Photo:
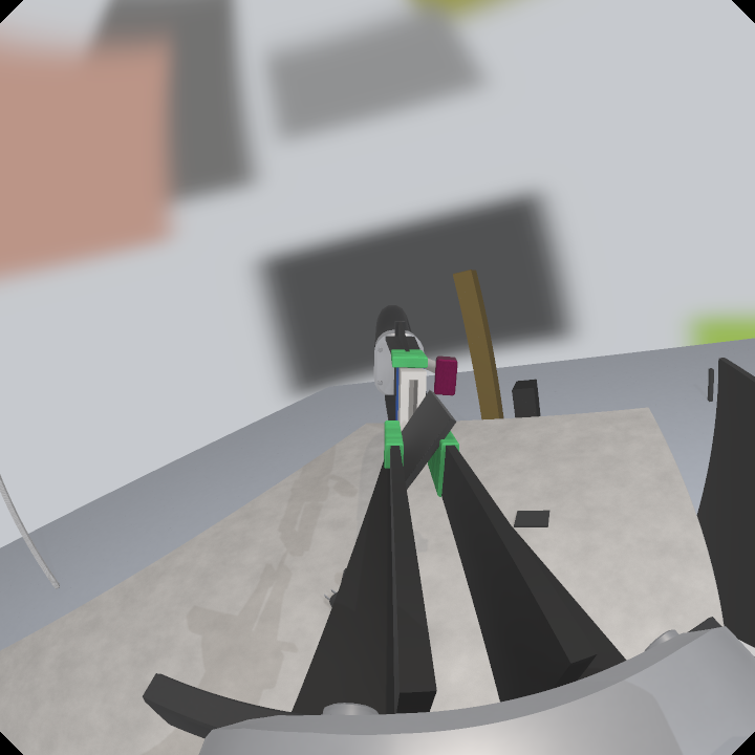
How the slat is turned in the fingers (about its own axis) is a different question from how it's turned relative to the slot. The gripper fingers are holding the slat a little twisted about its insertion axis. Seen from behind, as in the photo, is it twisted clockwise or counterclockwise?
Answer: Clockwise

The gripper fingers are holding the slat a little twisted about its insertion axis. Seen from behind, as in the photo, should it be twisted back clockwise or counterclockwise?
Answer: Counterclockwise

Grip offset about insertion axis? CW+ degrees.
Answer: +32°

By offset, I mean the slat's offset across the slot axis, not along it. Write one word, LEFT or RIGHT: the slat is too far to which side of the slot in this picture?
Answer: LEFT

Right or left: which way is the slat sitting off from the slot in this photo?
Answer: left

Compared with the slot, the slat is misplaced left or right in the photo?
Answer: Left

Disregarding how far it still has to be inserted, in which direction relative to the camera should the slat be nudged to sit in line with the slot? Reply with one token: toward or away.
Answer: away

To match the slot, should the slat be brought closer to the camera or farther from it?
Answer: Farther

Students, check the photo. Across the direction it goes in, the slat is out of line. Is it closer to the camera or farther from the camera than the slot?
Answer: Closer

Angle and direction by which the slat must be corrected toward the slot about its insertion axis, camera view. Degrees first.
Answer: 32° counterclockwise
